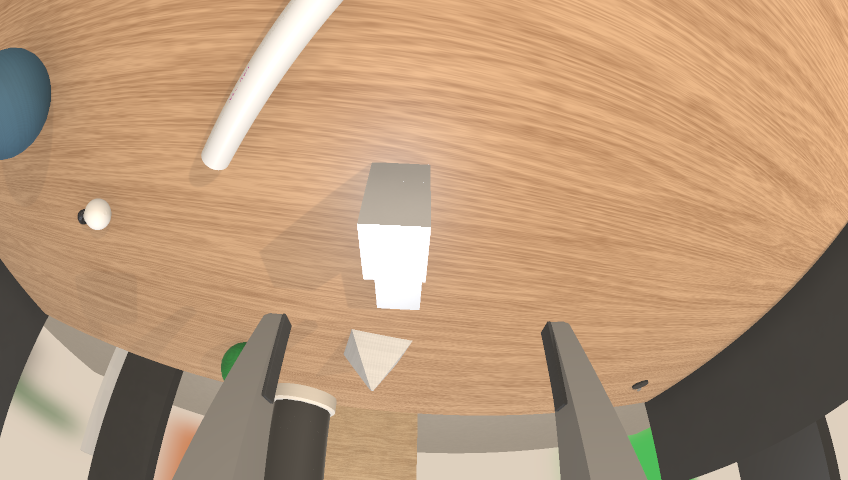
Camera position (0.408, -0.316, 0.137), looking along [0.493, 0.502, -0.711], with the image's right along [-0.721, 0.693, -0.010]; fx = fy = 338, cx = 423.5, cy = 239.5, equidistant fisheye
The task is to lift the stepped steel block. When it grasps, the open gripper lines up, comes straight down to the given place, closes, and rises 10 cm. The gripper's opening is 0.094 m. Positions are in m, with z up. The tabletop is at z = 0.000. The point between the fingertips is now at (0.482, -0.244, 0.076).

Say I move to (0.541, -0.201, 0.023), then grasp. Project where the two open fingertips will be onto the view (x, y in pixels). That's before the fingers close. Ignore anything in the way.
(325, 307) and (475, 313)

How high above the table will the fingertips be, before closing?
0.023 m

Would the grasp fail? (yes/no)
yes

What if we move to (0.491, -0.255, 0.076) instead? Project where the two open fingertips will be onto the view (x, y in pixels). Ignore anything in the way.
(253, 313) and (507, 325)

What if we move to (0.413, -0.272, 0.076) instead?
(330, 150) and (699, 180)

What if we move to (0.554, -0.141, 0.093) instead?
(376, 440) and (519, 439)

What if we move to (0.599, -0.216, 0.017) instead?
(270, 318) and (394, 327)
